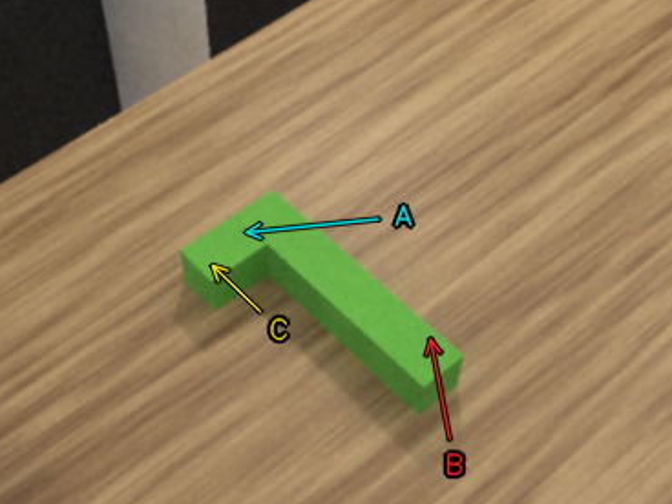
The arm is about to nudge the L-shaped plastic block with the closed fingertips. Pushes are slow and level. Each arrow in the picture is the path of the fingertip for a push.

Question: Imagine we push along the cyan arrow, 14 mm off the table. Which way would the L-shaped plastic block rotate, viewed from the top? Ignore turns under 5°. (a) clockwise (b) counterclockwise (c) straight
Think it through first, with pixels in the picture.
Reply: The push goes from (378, 219) to (246, 232).
In the picture, it goes mostly left.
The center of mass is at (317, 289).
The push's line passes above the center of mass.
Pushing left, above the center of mass, turns it counterclockwise.
Answer: b
